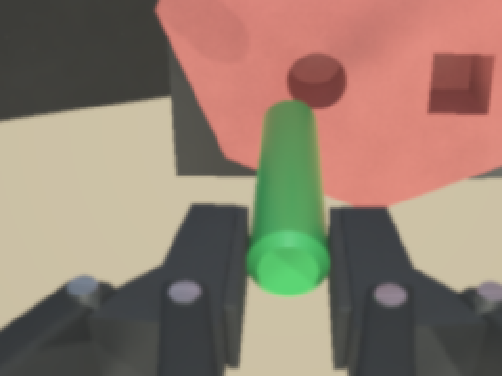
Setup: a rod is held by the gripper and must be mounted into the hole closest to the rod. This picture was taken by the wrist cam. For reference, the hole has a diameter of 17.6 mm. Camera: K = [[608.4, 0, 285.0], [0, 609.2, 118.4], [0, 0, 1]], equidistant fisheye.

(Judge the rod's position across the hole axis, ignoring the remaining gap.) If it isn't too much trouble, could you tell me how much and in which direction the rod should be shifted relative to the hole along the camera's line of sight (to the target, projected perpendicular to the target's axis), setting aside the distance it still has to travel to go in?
5.6 mm toward the camera

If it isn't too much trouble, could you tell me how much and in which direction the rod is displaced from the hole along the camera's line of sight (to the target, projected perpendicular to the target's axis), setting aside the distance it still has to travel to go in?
5.6 mm away from the camera

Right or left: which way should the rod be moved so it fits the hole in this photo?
right

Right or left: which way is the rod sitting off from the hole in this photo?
left
